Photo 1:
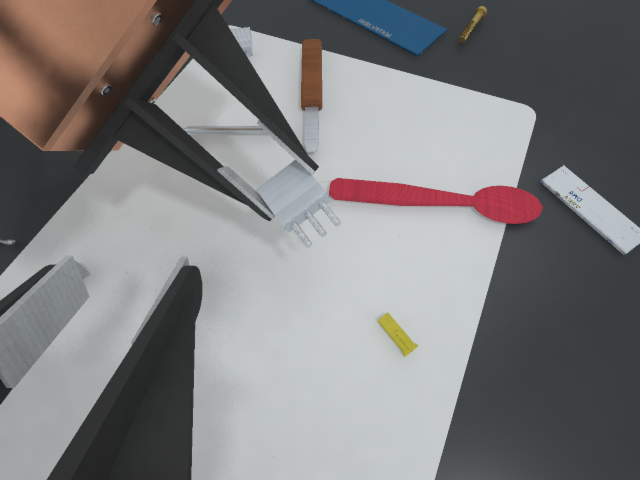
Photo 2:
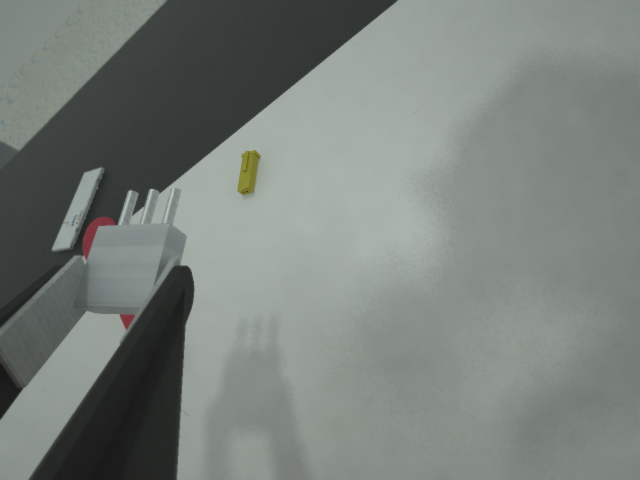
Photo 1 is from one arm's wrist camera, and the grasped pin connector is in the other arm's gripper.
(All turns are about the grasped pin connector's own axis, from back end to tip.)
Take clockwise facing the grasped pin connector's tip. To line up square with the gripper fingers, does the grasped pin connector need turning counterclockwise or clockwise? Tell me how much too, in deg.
counterclockwise, 14.0°

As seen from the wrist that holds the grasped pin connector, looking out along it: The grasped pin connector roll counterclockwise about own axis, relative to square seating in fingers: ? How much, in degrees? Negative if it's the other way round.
14.0

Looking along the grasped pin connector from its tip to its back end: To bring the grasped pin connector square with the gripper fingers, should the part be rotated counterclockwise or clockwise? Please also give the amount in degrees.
counterclockwise, 14.0°

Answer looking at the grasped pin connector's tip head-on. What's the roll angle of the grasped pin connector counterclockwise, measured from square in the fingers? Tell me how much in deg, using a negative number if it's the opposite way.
-14.0
